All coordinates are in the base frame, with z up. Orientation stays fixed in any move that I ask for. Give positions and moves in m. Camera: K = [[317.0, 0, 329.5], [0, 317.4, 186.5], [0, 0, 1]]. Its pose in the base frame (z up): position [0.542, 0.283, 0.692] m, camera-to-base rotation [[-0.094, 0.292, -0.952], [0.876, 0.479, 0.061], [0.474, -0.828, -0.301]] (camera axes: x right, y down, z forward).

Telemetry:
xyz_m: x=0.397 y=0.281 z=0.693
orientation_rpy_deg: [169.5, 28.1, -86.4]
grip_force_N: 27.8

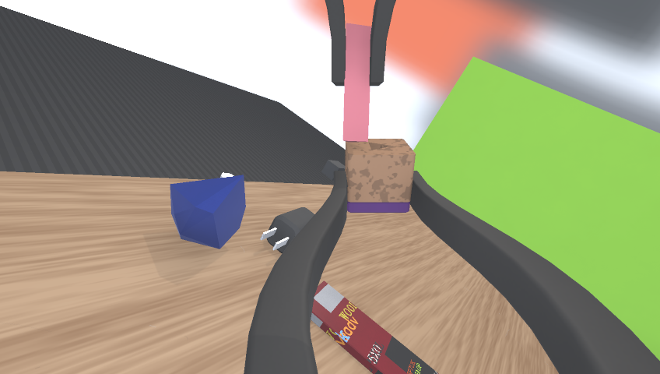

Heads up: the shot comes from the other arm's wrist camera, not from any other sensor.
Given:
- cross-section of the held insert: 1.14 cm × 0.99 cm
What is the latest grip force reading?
27.8 N

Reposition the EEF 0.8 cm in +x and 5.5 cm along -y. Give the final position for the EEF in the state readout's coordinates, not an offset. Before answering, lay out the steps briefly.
Now at x=0.397 y=0.281 z=0.693
Move by x=0.008 y=-0.055 z=0.000
x: 0.397 + 0.008 = 0.405
y: 0.281 - 0.055 = 0.226
z: 0.693 + 0.000 = 0.693
So: x=0.405 y=0.226 z=0.693
